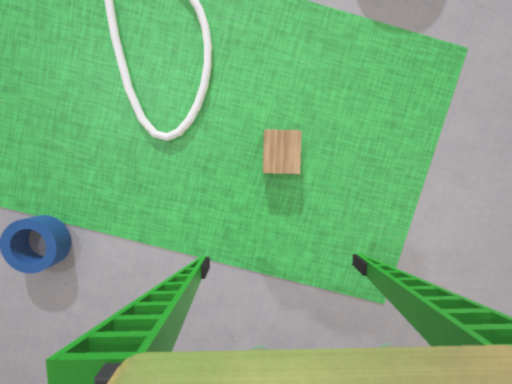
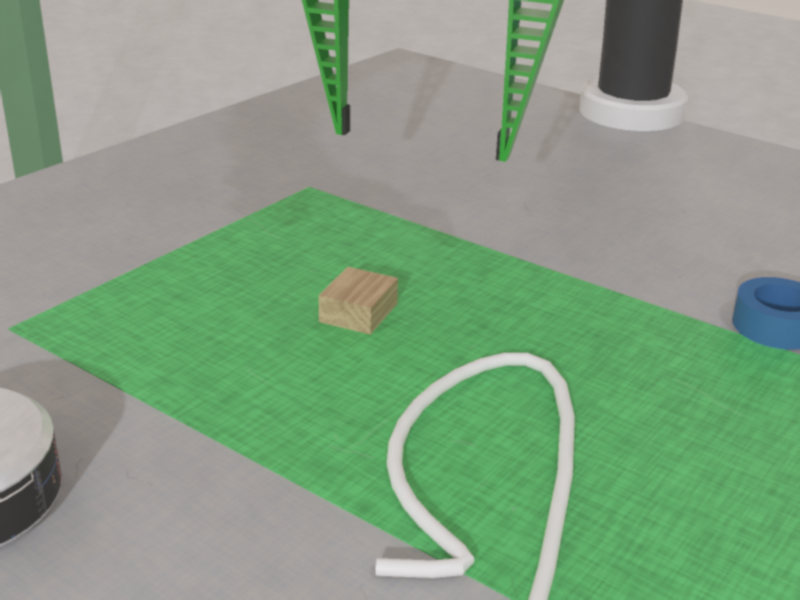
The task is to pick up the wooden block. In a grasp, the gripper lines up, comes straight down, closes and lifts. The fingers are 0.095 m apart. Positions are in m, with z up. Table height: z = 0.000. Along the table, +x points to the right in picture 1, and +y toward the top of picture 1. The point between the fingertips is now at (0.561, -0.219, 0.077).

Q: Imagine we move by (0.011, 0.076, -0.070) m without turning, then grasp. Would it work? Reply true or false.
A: true

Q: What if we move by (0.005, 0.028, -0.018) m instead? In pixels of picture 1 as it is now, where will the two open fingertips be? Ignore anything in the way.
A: (220, 216) and (350, 214)

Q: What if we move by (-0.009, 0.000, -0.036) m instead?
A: (205, 244) and (323, 243)

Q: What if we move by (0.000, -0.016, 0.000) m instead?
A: (210, 285) and (351, 282)

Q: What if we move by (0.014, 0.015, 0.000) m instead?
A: (230, 240) and (373, 237)
